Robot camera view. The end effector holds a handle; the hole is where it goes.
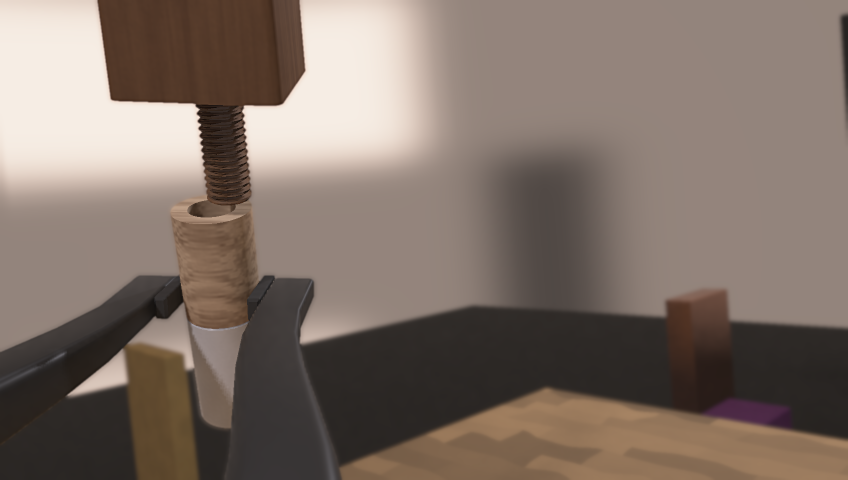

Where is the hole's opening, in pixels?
(211, 208)
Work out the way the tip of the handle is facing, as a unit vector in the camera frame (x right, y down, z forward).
[-0.04, 0.89, 0.46]
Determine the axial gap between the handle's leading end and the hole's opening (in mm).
2.7
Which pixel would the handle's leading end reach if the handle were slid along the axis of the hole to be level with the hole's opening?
(231, 211)
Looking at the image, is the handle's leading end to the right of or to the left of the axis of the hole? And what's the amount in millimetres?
3.3 mm right
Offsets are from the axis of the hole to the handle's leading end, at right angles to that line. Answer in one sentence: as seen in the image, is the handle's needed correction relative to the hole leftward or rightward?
Its needed correction is leftward.
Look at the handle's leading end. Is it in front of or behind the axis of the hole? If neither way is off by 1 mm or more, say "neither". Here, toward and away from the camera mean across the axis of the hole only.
in front
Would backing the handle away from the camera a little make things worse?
No
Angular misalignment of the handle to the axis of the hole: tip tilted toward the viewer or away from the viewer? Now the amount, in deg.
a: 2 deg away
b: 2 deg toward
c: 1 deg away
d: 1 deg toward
a
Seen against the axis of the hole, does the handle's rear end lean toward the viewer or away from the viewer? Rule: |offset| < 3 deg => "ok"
ok
